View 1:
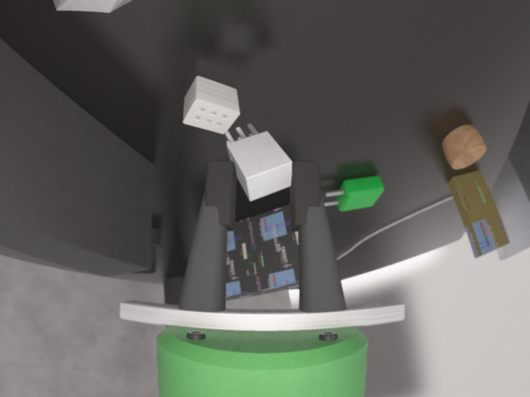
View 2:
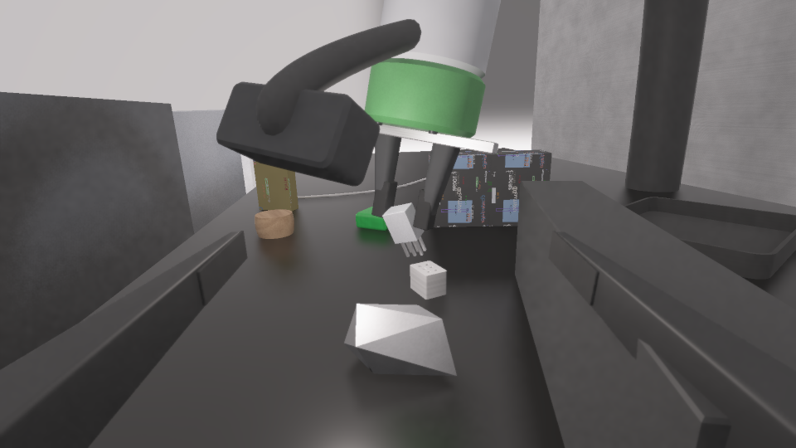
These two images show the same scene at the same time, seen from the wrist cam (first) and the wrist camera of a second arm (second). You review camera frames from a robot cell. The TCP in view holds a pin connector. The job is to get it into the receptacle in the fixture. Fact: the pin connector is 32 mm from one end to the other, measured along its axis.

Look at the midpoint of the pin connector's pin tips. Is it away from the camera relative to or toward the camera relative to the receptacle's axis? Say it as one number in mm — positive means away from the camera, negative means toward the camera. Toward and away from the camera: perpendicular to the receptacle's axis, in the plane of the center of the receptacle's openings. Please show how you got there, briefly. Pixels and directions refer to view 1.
View 1: tip at [238, 133], receptacle at [211, 117]
View 2: tip at [416, 253], receptacle at [427, 267]
Let g be the gap along the axis, d the offset away from view 1's camera, and s the offset to the right in view 1
s ≈ 10.8 mm
In view 1 it looks 7.5 mm out along the axis: 0.71 g + 0.7 d - 0.05 s = 7.5
In view 2 it looks 9.2 mm out along the axis: 0.93 g + 0.33 d + 0.18 s = 9.2
Solving: g = 5.8 mm, d = 5.6 mm
Answer: 5.6
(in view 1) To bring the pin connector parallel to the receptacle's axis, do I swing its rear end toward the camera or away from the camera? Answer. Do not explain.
Away
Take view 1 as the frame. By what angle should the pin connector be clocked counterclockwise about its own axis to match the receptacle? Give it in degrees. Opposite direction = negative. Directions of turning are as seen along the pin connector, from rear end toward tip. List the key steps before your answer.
Across its tip, its midline runs from [225, 138] to [251, 129]
Matched to the receptacle, that would run from [226, 130] to [250, 136]
So it's rolled about 35° counterclockwise
Answer: -35
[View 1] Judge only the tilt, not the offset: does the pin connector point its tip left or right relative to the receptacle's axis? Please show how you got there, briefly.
Tip at [238, 133]
30 mm back along its center line: [268, 178]
If it were straight, that would be at [247, 197]
The difference has a component of 21.1 px right
At about 2.86 px/mm, that's 21.1 / 2.86 = 7.4 mm
Its rear end leans asin(7.4 / 30) = 14° that way, so its tip points left
Answer: Left
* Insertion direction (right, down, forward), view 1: [-0.14, -0.89, 0.44]
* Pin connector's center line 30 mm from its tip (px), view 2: [398, 212]
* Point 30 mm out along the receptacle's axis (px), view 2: [427, 220]
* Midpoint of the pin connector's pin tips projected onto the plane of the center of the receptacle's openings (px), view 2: [416, 261]
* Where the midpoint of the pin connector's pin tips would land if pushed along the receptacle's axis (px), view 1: [237, 123]
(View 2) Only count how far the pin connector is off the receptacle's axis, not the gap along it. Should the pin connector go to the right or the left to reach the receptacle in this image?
The right
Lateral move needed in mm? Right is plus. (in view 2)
6.8 mm
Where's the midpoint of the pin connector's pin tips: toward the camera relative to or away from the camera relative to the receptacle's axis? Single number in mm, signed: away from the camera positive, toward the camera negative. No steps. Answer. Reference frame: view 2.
10.0
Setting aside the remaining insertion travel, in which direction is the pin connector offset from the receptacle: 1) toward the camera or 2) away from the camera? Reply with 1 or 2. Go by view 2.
2
